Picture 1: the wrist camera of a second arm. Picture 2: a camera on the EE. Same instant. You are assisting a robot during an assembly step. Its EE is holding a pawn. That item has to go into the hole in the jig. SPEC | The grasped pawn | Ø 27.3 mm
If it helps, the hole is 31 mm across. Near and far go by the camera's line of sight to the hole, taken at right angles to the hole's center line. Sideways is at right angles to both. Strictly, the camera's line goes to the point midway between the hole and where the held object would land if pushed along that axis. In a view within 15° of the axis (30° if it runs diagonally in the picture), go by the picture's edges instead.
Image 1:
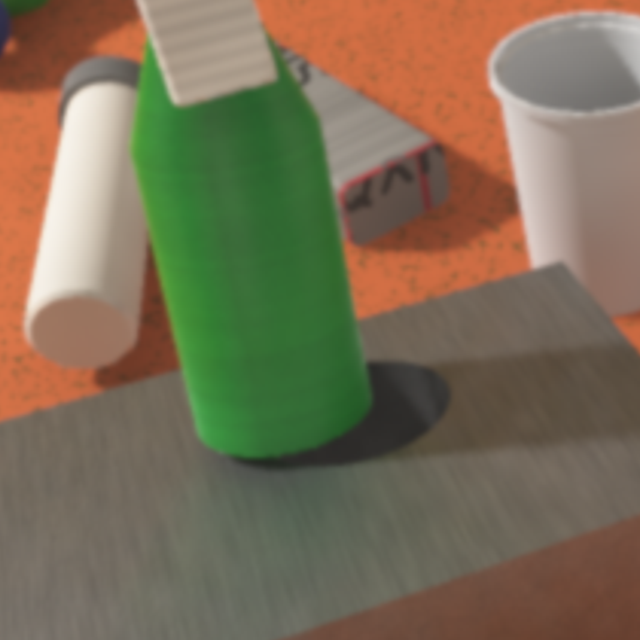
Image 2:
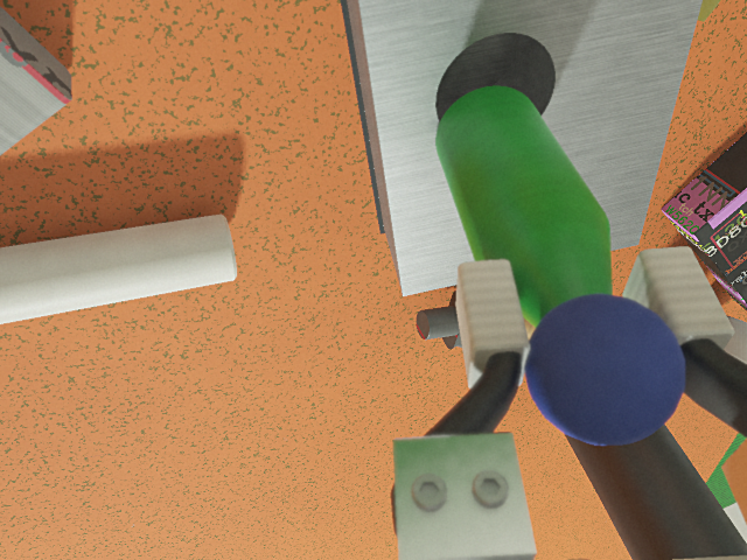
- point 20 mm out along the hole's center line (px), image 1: [328, 303]
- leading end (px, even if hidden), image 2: [486, 135]
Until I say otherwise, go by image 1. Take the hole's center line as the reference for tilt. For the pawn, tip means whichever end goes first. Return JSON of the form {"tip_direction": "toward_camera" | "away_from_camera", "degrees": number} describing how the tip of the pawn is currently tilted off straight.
{"tip_direction": "toward_camera", "degrees": 4}
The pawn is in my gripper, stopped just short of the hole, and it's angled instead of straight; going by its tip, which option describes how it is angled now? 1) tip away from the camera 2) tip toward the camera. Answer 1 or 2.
2
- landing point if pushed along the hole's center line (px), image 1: [288, 422]
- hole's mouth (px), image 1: [355, 410]
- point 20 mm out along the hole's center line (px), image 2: [522, 136]
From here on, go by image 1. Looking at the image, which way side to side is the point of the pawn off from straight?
Left
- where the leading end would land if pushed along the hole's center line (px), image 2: [484, 132]
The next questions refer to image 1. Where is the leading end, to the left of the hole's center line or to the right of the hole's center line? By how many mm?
10.5 mm left
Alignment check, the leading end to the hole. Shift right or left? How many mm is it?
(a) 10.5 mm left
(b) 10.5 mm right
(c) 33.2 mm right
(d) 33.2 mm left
b
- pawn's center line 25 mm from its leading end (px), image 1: [256, 272]
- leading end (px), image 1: [286, 414]
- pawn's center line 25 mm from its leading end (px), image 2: [512, 187]
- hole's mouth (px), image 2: [495, 94]
